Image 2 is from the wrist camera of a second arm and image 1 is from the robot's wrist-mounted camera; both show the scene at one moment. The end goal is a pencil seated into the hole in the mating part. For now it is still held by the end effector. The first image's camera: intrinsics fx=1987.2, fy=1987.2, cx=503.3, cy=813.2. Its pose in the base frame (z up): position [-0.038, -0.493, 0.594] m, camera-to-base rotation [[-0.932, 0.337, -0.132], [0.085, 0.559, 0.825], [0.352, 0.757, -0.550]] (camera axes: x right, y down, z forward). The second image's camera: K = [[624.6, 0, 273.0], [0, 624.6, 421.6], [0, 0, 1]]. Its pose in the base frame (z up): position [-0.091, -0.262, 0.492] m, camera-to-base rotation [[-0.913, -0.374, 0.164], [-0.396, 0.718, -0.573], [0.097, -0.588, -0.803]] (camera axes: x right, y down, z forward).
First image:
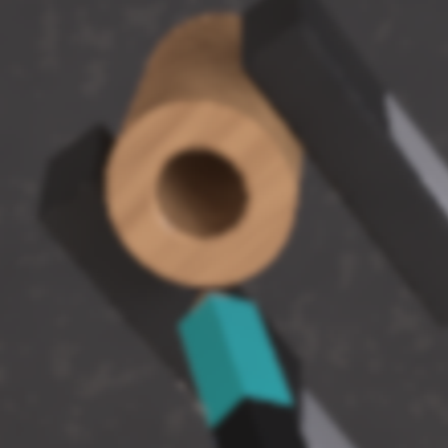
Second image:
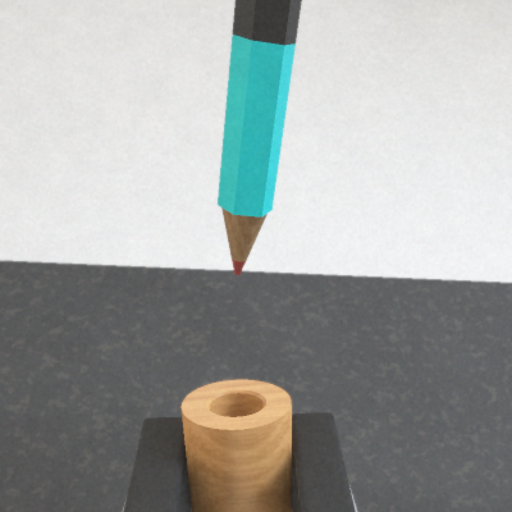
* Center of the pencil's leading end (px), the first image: [206, 290]
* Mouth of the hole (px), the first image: [201, 195]
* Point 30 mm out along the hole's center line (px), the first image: [177, 284]
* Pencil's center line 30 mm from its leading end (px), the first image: [246, 405]
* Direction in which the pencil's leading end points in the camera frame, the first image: [-0.25, -0.59, 0.77]
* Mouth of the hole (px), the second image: [236, 402]
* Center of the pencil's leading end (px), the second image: [237, 274]
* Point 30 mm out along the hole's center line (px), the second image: [228, 258]
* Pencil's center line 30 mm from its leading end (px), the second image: [258, 93]
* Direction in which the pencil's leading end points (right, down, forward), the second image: [-0.14, 0.79, 0.59]
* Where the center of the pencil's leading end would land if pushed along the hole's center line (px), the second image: [243, 409]
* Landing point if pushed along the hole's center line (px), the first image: [225, 208]
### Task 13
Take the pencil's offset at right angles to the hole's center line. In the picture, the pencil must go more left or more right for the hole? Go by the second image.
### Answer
More left
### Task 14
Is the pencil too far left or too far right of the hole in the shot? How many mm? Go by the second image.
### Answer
Right, 1 mm
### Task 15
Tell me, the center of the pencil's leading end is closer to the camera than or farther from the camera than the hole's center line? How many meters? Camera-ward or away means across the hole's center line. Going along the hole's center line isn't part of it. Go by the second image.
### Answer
Closer, 0.003 m
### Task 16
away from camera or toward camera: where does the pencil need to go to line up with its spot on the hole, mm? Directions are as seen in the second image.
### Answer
away from camera, 3 mm
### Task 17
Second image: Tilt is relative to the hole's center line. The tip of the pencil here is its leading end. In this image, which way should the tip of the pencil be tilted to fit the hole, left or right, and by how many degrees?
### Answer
Right, 9 degrees
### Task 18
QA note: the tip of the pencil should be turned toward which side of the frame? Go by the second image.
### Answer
Right
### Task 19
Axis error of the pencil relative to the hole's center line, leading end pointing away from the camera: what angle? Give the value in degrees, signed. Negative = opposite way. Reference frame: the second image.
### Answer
9
